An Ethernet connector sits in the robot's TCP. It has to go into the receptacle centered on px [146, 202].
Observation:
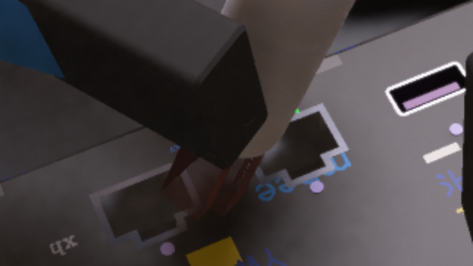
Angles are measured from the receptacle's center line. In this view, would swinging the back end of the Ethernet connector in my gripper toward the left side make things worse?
No
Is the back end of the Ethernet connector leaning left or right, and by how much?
Right, 24°
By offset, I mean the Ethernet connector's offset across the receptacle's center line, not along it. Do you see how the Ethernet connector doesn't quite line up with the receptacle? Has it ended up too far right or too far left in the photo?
It's ended up too far right.
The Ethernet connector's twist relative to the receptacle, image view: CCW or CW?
CCW
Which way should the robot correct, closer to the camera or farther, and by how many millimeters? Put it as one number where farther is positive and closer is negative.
+3 mm
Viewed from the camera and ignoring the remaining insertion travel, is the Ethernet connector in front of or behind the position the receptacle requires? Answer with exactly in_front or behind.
in_front
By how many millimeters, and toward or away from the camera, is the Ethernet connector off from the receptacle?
3 mm toward the camera.
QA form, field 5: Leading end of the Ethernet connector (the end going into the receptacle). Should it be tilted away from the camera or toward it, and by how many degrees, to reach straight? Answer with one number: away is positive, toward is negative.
4°
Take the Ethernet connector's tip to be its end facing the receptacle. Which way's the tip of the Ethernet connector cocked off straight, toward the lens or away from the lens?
Toward
